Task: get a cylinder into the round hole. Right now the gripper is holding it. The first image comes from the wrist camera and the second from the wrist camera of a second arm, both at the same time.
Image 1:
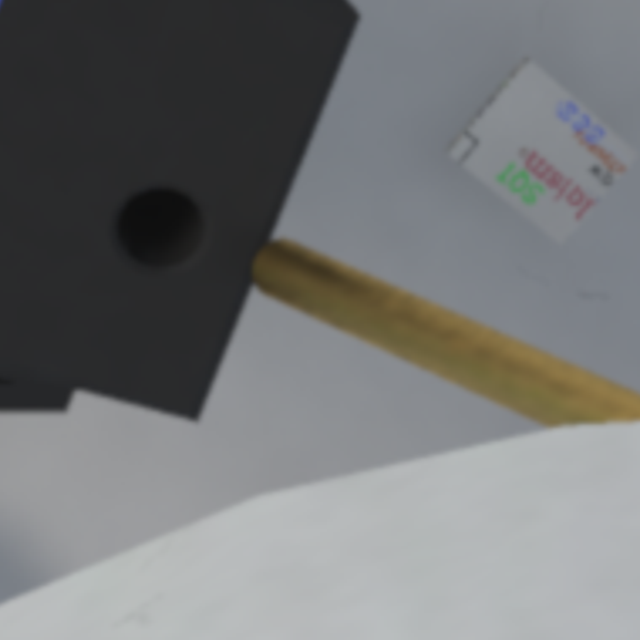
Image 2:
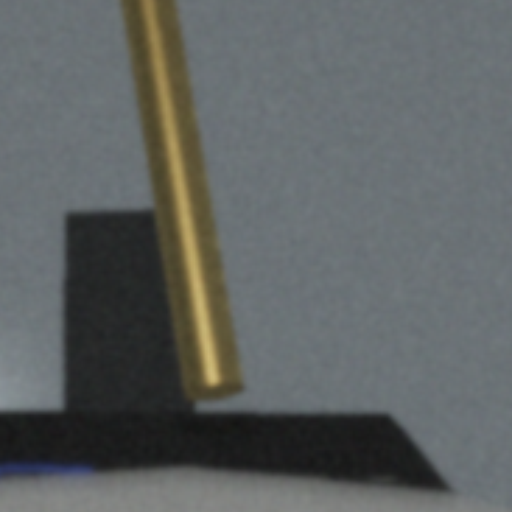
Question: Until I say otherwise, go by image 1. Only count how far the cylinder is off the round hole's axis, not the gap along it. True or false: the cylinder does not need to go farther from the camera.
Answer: True

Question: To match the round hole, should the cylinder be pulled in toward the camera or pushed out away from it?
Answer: Pulled in

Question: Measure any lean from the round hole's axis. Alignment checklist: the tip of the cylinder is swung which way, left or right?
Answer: left

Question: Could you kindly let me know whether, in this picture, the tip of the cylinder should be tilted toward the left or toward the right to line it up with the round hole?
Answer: The tip should be tilted toward the right.

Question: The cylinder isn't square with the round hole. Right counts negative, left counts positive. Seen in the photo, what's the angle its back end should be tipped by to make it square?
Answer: 26°

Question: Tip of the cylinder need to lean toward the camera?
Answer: No

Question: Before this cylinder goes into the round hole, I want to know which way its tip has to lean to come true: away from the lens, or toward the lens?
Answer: Away from the lens

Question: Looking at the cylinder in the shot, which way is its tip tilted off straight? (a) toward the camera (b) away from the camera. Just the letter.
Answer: a

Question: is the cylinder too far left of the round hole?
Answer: no
